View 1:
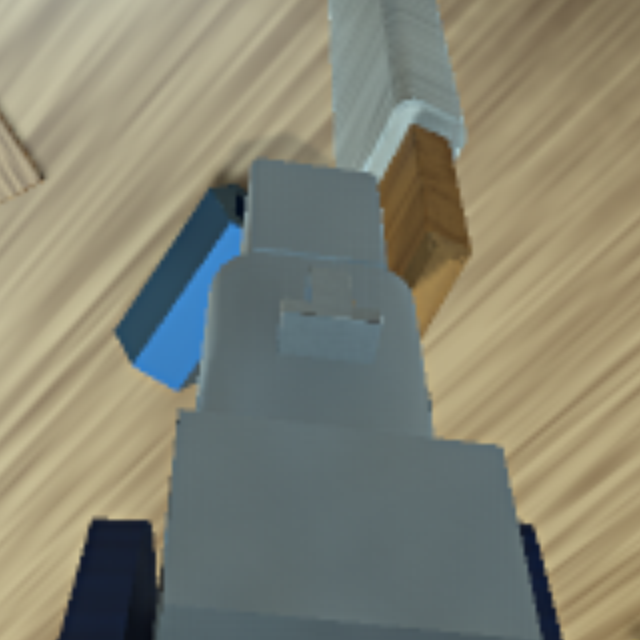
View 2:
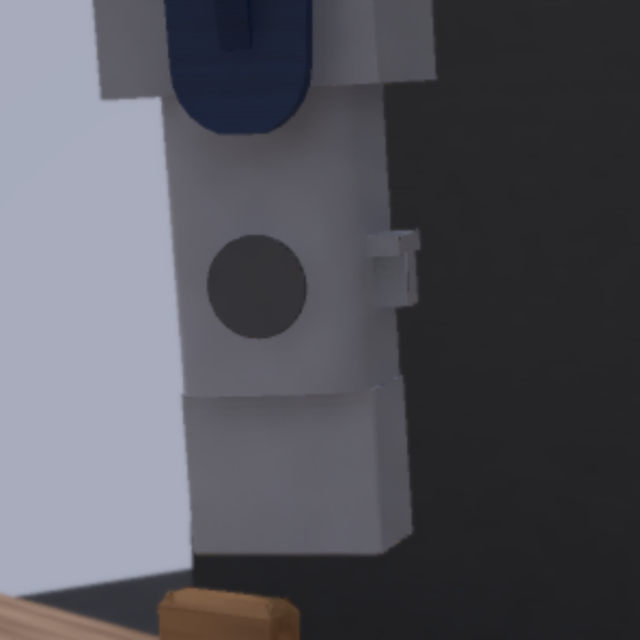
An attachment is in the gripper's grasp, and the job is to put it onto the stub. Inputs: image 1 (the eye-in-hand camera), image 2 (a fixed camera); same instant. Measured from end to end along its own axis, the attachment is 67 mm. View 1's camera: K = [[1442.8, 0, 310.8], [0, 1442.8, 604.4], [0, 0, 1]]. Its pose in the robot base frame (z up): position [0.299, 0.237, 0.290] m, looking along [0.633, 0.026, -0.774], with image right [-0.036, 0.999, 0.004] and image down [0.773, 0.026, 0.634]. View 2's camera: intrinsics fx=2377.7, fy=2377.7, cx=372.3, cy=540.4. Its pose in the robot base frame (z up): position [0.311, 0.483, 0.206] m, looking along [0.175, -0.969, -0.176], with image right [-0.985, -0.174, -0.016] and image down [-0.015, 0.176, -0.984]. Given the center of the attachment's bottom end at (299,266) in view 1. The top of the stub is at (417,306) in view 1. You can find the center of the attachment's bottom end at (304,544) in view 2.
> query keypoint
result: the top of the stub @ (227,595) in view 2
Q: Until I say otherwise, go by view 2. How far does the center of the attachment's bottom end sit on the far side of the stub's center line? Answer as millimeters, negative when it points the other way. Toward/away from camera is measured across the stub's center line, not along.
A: +10.6
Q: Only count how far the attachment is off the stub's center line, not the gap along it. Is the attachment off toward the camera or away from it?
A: away
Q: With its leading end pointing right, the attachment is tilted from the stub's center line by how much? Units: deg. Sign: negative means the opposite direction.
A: +2.7
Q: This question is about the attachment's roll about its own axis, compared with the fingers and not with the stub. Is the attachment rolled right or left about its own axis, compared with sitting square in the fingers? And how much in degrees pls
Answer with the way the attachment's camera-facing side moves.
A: 8.3 degrees left
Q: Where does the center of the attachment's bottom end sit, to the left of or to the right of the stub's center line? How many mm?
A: 8.1 mm right
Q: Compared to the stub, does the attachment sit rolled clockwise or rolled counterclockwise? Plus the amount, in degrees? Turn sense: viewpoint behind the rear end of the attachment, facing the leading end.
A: 16.9 degrees counterclockwise
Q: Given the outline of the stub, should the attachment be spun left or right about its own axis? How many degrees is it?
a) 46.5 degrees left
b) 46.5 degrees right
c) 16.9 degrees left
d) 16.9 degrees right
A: c
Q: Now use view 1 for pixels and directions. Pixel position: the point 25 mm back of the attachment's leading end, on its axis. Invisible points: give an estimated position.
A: (303,413)
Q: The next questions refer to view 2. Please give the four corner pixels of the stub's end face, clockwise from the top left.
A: (164,592), (188,585), (292,598), (269,605)
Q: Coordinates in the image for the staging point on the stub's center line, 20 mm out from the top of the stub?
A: (222,401)
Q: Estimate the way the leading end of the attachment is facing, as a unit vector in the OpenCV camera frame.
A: [0.06, 0.98, 0.19]
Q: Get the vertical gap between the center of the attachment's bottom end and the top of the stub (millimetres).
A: 3.2
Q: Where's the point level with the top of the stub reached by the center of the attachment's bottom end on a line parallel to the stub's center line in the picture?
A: (304,573)
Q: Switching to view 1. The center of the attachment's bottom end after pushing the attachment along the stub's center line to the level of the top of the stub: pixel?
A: (299,252)
